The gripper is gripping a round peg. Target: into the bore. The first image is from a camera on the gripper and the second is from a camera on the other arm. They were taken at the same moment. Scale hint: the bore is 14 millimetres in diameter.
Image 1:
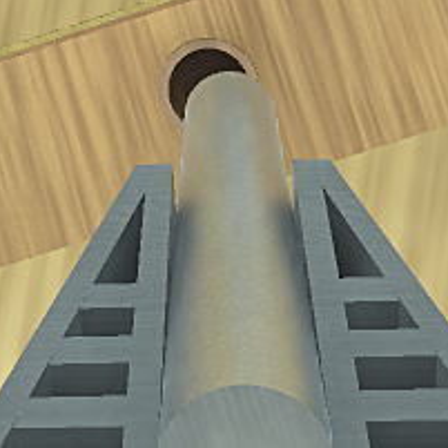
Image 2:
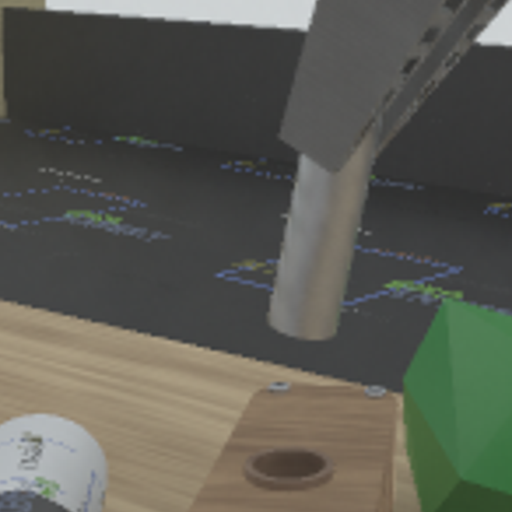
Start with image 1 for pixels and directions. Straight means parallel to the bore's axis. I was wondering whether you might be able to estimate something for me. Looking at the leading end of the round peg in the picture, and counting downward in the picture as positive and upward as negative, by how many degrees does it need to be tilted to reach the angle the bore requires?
+11°
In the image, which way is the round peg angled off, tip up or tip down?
Tip up
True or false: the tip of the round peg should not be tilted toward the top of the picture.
True
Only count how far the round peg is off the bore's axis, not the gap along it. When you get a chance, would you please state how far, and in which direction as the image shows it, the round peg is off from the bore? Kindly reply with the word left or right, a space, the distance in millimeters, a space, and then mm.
right 3.6 mm
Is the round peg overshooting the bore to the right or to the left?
right
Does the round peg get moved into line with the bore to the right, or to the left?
left
